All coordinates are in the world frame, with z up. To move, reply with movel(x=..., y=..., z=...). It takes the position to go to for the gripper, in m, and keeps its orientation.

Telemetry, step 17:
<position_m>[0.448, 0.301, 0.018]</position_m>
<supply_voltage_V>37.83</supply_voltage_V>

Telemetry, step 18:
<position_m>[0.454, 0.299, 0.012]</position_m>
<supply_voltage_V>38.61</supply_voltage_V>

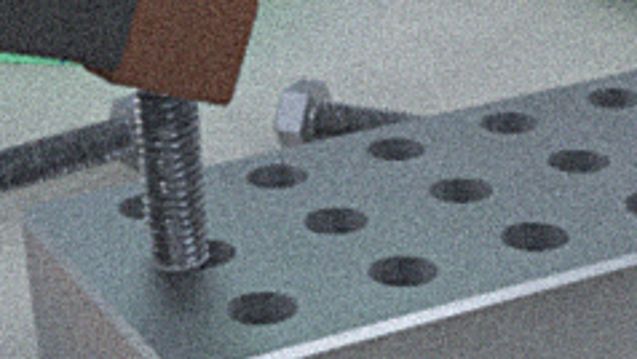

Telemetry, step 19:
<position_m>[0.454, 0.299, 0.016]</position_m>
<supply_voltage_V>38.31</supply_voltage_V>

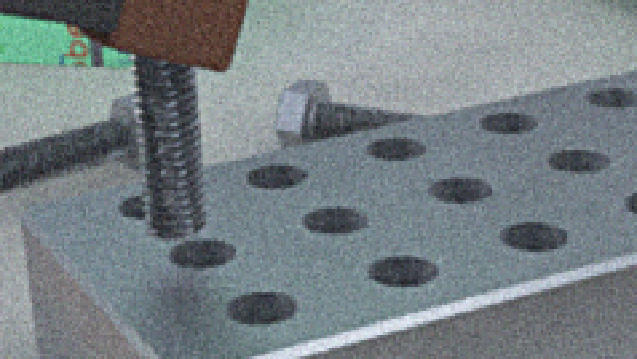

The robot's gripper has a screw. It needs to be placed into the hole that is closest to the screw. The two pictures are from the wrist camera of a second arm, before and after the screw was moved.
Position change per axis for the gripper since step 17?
[0.006, -0.002, -0.002]
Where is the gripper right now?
[0.454, 0.299, 0.016]
